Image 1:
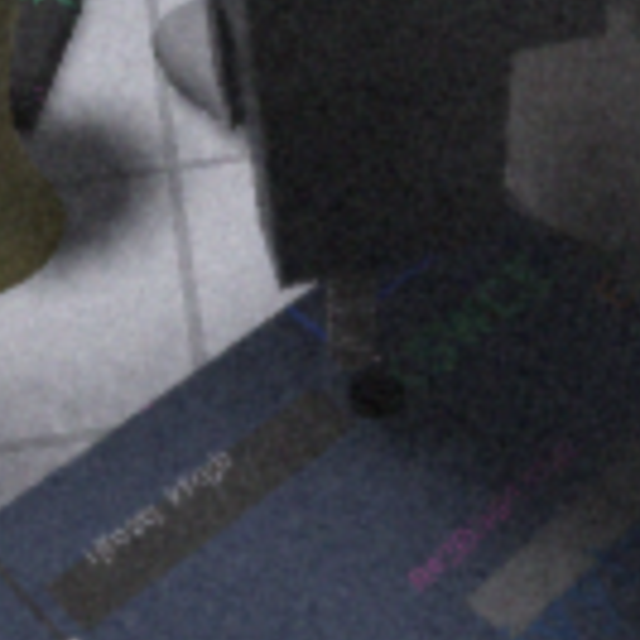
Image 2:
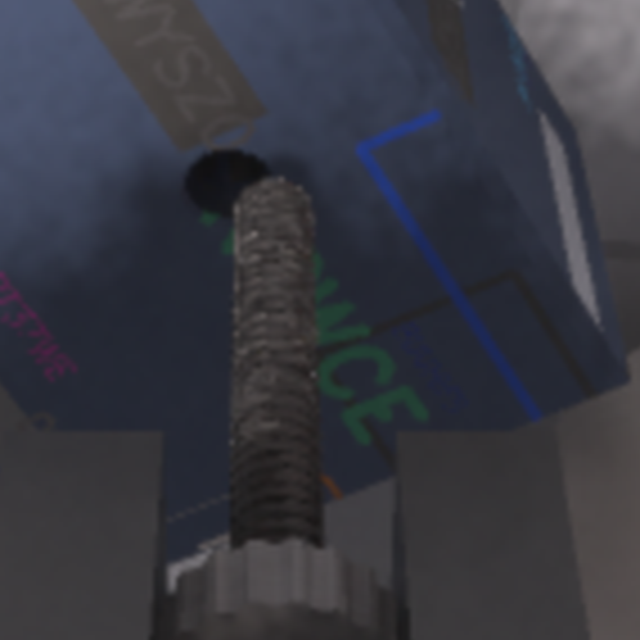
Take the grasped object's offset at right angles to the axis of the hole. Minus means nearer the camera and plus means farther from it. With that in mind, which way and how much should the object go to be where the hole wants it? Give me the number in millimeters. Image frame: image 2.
+1 mm
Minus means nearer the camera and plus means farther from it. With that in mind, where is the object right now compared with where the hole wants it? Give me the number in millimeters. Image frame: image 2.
-1 mm
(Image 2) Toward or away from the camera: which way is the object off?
Toward the camera
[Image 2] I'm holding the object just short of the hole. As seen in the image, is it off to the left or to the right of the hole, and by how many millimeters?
To the right, 3 mm
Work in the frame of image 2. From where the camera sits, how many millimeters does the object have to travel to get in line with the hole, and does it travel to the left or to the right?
3 mm, to the left
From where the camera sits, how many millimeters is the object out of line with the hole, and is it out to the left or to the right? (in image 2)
3 mm, to the right
